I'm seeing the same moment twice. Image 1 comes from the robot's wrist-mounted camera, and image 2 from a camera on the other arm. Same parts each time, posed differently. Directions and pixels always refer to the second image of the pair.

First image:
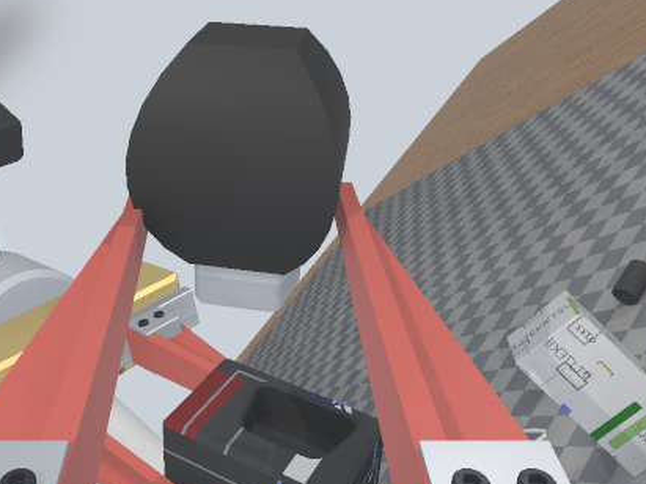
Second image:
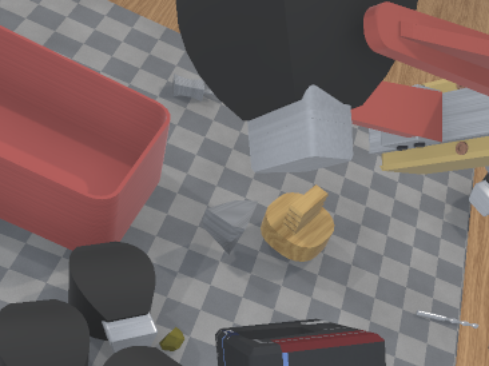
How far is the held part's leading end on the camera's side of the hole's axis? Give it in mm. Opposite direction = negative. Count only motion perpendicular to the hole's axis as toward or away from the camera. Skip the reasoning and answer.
11
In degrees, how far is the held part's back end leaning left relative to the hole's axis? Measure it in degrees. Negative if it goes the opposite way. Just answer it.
0
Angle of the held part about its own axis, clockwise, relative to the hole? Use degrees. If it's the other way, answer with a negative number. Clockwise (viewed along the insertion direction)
-20
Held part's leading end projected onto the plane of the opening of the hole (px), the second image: (316, 331)

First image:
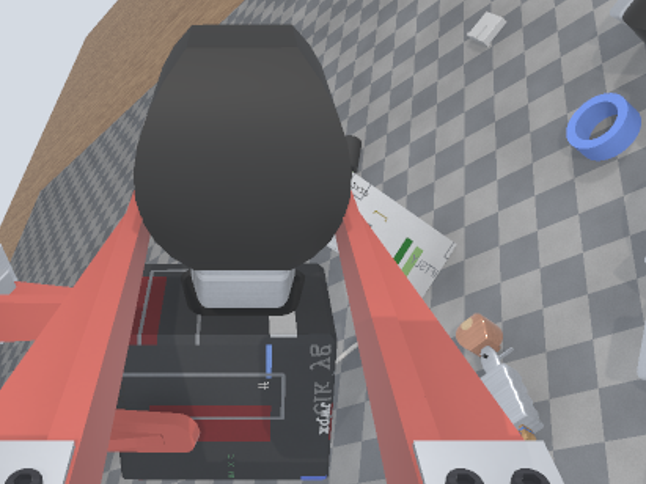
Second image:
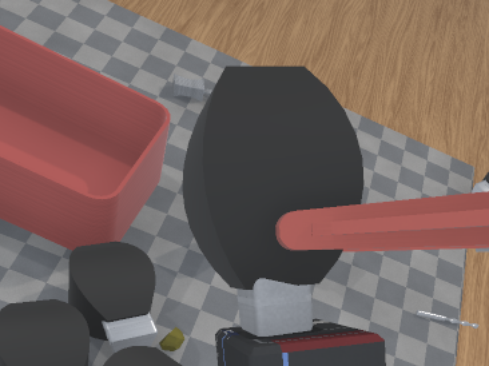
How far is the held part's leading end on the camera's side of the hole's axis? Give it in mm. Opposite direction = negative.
0
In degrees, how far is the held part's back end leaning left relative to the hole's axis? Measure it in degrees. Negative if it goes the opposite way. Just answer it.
0
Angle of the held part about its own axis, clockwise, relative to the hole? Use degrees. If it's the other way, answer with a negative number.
0
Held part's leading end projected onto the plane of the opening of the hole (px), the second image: (276, 330)
